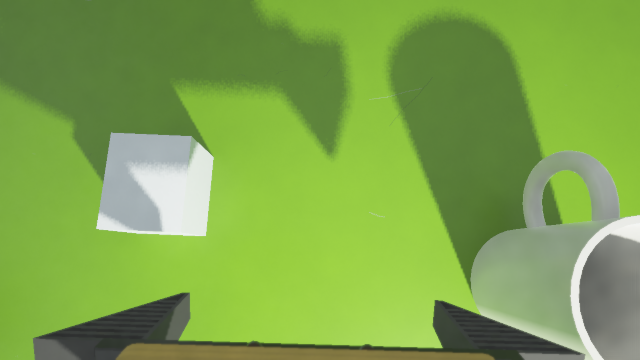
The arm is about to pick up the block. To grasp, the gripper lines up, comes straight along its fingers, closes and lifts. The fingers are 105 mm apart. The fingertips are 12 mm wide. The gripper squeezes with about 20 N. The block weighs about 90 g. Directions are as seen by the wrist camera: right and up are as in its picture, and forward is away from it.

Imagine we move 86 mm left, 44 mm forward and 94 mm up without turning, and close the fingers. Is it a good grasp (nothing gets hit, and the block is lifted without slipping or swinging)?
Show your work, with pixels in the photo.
Open fingertips: [60, 106] and [253, 112]
Their height above the table: 43 mm
Way in: clear.
Between the pads: nothing. They close 7 mm to the side of it.
Answer: No.
